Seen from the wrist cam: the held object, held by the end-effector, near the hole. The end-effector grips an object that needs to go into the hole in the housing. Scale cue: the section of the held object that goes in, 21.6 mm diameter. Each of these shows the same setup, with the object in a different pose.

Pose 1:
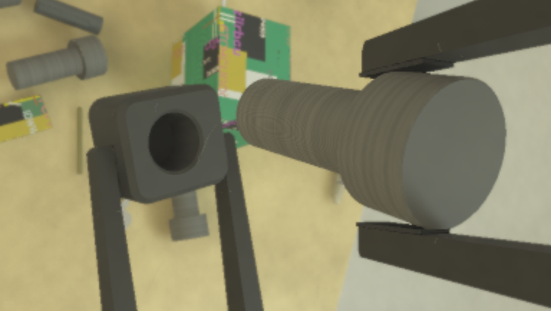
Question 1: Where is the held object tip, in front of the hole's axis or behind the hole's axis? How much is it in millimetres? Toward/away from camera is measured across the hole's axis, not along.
In front, 0.2 mm

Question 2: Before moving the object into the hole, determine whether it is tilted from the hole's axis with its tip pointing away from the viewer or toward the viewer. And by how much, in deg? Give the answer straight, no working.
Away, 5.1 degrees
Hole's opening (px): (176, 142)
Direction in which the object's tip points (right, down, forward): [-0.50, -0.23, 0.83]

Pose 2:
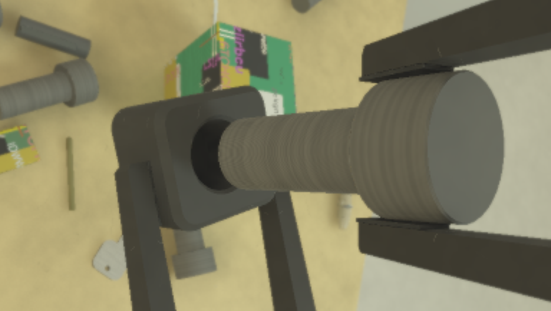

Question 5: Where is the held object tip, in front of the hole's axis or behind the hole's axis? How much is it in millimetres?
0.0 mm

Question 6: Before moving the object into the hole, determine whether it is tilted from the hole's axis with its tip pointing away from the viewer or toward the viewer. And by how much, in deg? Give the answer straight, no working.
0.0 degrees
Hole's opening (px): (222, 154)
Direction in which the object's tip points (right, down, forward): [-0.63, -0.03, 0.77]

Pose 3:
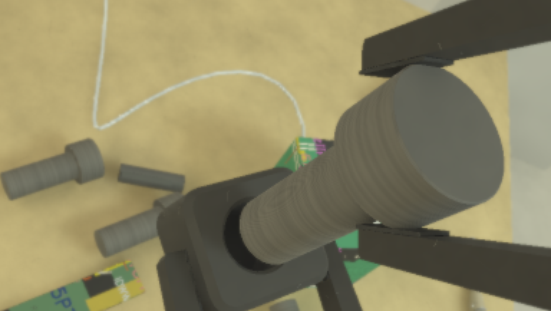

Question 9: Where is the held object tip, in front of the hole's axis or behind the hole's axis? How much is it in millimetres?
In front, 0.2 mm

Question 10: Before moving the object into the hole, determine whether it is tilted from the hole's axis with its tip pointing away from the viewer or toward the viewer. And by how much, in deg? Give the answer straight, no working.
Toward, 6.2 degrees
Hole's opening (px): (258, 234)
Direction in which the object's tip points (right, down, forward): [-0.47, 0.35, 0.81]
